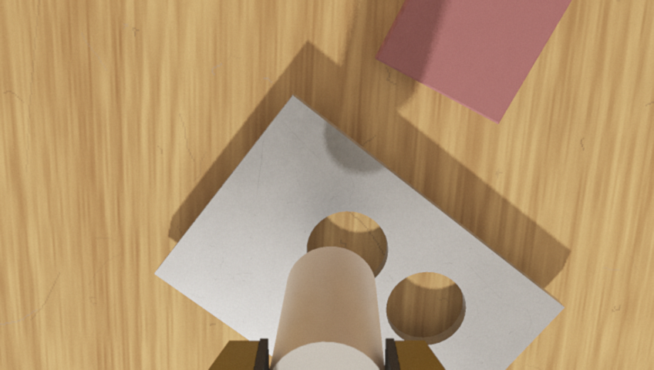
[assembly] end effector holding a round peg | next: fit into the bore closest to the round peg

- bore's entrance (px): [347, 250]
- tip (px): [331, 288]
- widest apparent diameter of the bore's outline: 82 px
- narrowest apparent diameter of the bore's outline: 76 px
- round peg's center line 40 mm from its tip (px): [327, 361]
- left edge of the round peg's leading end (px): [286, 290]
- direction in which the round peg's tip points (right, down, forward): [0.02, -0.27, 0.96]
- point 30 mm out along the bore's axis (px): [350, 288]
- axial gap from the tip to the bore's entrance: 31 mm
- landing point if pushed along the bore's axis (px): [330, 250]
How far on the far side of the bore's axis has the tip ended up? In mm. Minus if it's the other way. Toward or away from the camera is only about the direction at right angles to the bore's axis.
0
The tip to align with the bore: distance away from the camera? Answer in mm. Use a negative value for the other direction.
0
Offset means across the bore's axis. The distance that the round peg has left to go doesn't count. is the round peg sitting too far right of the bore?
no
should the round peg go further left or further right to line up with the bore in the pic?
further right
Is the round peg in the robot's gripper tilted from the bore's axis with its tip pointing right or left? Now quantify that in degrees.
right, 1°
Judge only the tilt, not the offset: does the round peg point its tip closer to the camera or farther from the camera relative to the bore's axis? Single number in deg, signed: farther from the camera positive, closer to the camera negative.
0
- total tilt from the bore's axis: 1°
